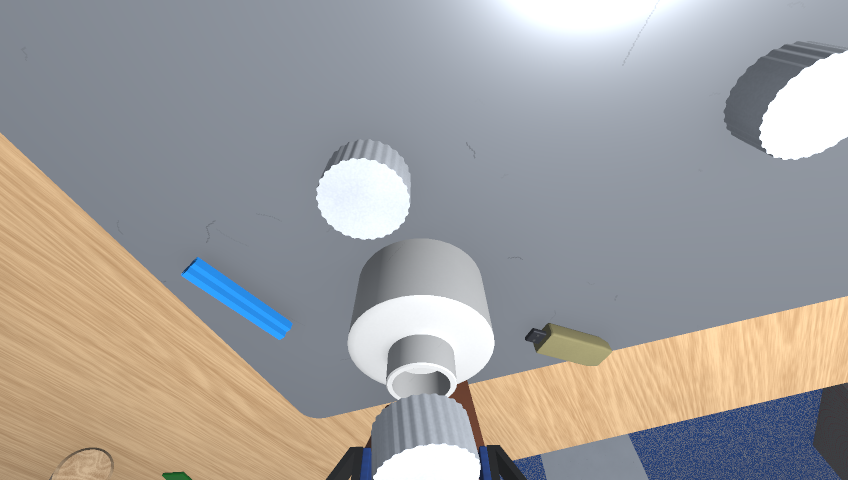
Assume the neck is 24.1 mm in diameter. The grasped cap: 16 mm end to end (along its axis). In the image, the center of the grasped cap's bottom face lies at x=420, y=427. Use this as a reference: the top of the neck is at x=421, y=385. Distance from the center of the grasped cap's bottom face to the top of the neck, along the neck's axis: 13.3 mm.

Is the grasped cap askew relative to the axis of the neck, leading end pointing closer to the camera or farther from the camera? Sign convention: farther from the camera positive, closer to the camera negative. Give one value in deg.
8
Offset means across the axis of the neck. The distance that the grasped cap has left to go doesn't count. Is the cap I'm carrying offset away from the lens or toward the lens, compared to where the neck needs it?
It's offset away from the lens.
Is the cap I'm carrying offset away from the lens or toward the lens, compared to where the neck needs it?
It's offset away from the lens.
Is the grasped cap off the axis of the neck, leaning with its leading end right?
No
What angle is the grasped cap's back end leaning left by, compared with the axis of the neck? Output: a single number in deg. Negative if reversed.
-7
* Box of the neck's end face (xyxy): [387, 364, 455, 405]
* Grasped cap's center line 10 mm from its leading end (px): x=424, y=458
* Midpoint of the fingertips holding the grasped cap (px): x=424, y=453
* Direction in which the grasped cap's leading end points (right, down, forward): [-0.12, -0.46, 0.88]
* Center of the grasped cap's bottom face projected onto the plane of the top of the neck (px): x=420, y=388
